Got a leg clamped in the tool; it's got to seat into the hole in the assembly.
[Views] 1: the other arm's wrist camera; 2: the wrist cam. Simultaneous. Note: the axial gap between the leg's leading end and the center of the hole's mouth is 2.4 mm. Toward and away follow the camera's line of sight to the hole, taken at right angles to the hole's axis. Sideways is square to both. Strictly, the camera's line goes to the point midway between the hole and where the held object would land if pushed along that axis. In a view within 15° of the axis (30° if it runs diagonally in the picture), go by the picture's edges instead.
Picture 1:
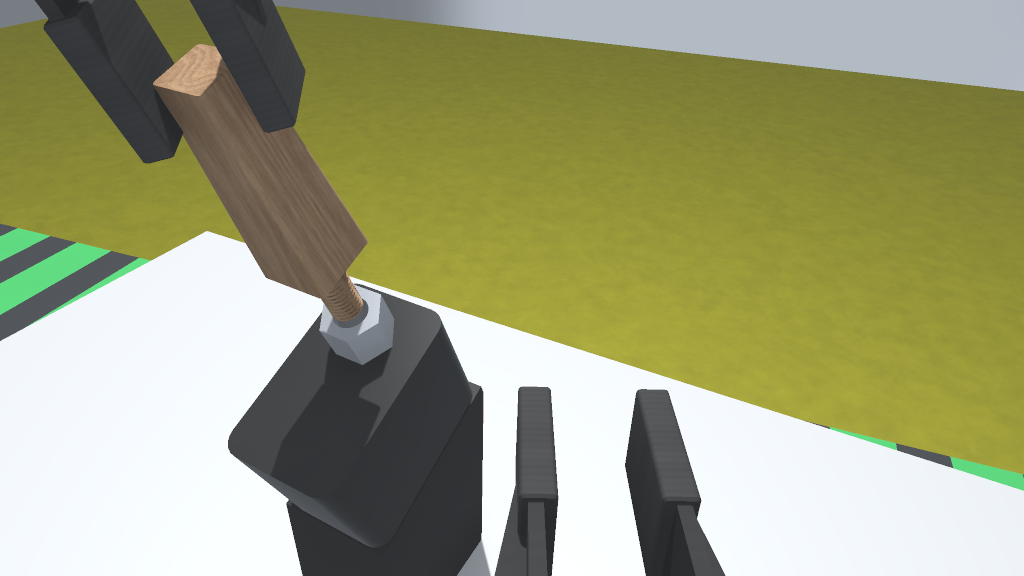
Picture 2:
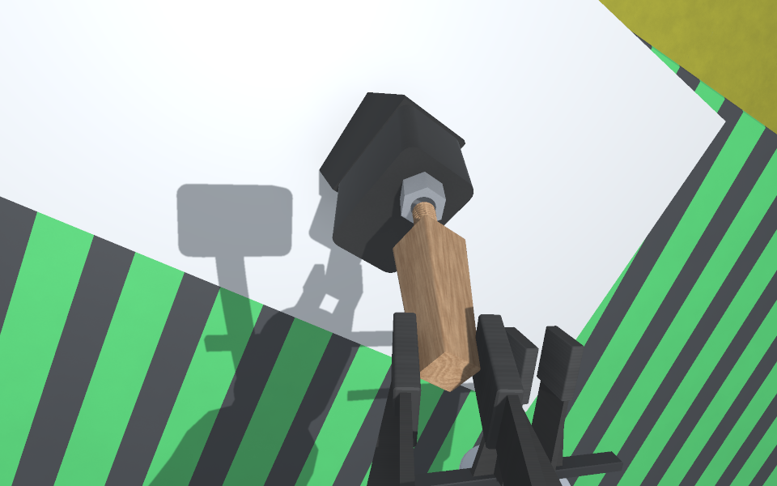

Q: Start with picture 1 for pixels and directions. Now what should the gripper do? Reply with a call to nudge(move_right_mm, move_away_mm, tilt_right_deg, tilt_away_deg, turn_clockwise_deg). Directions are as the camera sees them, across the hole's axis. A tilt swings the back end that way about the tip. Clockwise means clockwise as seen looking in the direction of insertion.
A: nudge(0.1, 0.1, 0, 0, 0)
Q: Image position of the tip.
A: (347, 308)
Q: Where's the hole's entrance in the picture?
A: (350, 312)
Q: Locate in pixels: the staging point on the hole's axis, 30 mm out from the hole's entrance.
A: (310, 247)
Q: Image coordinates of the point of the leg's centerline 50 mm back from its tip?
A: (272, 187)
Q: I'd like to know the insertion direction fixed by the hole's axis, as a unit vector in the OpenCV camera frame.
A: [0.16, 0.59, 0.79]
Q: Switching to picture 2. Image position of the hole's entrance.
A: (423, 207)
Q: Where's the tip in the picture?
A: (423, 211)
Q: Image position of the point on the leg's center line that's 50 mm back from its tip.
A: (436, 293)
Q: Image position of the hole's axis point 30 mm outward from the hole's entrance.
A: (429, 251)
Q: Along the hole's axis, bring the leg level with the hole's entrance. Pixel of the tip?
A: (423, 208)
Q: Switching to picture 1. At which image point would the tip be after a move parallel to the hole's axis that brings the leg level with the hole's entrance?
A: (350, 312)
